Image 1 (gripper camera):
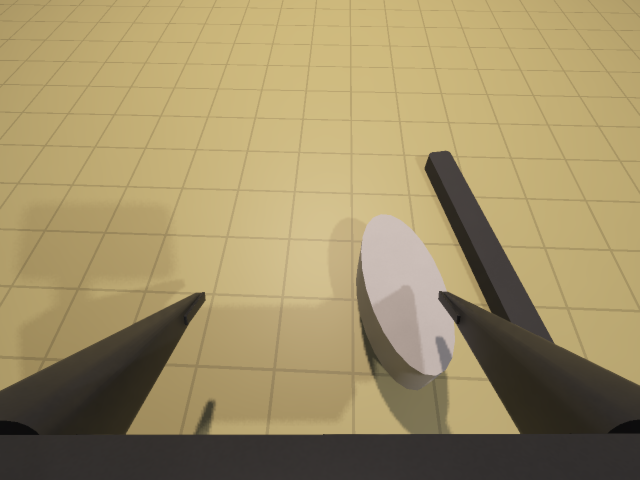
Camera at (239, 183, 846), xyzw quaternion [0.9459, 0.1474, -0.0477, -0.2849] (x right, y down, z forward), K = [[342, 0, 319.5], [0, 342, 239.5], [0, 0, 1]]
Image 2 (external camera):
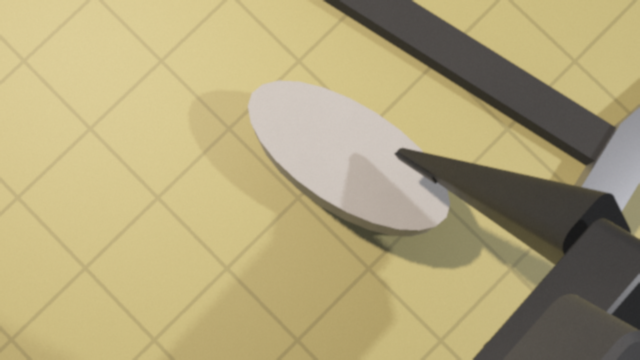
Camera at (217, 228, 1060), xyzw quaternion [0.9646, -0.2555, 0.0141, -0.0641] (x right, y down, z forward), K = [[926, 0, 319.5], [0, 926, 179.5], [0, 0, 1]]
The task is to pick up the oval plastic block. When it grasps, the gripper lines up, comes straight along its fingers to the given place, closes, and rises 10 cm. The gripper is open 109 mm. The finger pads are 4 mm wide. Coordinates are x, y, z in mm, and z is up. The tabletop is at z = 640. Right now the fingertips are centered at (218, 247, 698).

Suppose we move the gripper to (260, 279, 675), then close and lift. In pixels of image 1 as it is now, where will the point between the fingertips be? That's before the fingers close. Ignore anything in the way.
(411, 282)

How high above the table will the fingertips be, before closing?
35 mm

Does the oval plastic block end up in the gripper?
Yes.

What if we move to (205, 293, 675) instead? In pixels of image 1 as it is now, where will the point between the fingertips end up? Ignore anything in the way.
(324, 237)
